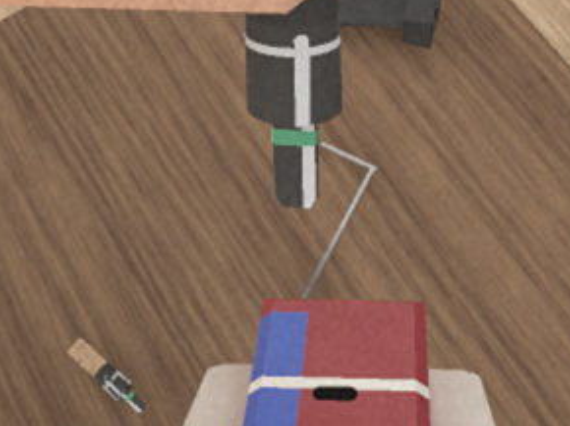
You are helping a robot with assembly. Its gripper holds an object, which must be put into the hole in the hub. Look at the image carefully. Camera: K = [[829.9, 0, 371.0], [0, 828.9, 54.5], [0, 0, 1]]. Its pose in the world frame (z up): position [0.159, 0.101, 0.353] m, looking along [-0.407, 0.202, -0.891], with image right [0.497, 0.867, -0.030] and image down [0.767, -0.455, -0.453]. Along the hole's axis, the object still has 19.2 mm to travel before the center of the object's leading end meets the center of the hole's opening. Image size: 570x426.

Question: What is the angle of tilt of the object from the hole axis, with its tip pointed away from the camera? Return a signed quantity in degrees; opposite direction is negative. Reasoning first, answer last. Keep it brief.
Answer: Tip at [296, 205]
10 mm back along its center line: [294, 103]
If it were straight, that would be at [291, 113]
The difference has a component of 11.8 px farther from the camera
At about 7.44 px/mm, that's 11.8 / 7.44 = 1.6 mm
Its back end leans asin(1.6 / 10) = 9° that way, so its tip points closer to the camera
Final answer: -9
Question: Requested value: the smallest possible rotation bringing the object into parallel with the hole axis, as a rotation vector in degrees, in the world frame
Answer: [5, 8, 0]
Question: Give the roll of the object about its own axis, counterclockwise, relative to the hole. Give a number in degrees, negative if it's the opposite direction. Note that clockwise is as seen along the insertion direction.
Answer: -4
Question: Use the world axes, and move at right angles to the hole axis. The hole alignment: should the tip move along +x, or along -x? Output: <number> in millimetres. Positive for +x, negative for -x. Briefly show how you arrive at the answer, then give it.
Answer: Move right ≈ 2.7 mm, along [0.43, 0.90, -0.08]
Move farther from the camera ≈ -5.5 mm, along [-0.80, 0.34, -0.49]
x: 2.7 × 0.43 + -5.5 × -0.8 = 5.6 mm
Final answer: 5.6
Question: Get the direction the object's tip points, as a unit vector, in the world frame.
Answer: [0.52, -0.35, -0.78]
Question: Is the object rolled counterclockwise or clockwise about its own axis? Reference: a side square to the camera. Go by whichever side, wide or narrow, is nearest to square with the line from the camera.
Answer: Clockwise
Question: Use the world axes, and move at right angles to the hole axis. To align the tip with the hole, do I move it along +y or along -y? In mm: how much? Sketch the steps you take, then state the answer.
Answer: Move right ≈ 2.7 mm, along [0.43, 0.90, -0.08]
Move farther from the camera ≈ -5.5 mm, along [-0.80, 0.34, -0.49]
y: 2.7 × 0.9 + -5.5 × 0.34 = 0.6 mm
Final answer: +y, 0.6 mm
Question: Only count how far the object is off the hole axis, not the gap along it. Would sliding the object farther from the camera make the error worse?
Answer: Yes
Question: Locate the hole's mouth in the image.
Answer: [335, 393]
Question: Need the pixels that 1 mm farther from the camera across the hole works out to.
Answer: 9.4
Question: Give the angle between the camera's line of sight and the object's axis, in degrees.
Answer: 56 deg
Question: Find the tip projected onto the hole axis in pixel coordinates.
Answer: [331, 250]
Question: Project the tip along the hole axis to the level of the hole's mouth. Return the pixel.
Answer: [304, 346]
